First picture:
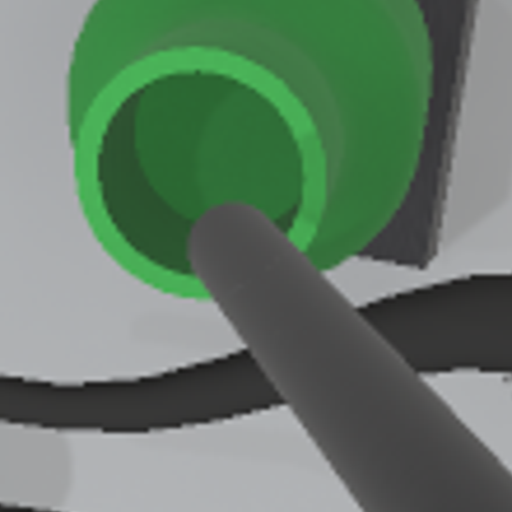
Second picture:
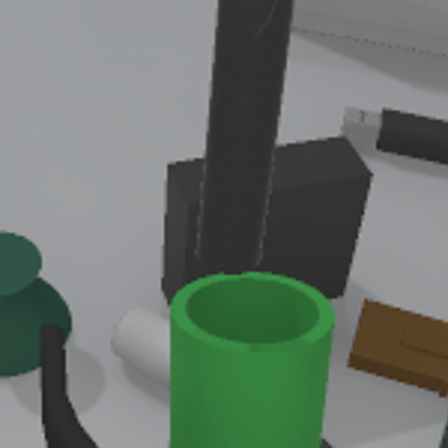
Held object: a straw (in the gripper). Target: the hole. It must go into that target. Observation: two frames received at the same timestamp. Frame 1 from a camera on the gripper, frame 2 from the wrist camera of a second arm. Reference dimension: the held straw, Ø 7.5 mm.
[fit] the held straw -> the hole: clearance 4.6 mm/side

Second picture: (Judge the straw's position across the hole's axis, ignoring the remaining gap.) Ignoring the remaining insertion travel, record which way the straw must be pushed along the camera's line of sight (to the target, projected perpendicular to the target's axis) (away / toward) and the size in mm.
Away, 4.7 mm
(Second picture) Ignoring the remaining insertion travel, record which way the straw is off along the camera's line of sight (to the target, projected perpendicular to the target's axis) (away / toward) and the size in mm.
Toward, 4.7 mm
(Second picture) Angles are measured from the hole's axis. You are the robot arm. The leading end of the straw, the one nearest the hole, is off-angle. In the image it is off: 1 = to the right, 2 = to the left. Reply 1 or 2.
2
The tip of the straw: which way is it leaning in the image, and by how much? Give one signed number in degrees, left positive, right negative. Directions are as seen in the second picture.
4°
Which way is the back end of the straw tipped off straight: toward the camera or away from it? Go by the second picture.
The back end is tipped toward the camera.
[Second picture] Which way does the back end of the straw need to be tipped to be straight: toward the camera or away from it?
The back end needs to be tipped away from the camera.
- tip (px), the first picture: (234, 249)
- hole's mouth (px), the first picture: (201, 175)
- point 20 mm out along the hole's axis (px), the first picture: (180, 205)
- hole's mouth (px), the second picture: (252, 309)
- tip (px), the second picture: (228, 255)
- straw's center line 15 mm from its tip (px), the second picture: (241, 142)
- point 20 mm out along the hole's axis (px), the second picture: (260, 158)
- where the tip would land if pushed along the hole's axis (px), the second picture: (225, 326)
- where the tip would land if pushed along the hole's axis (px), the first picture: (242, 233)
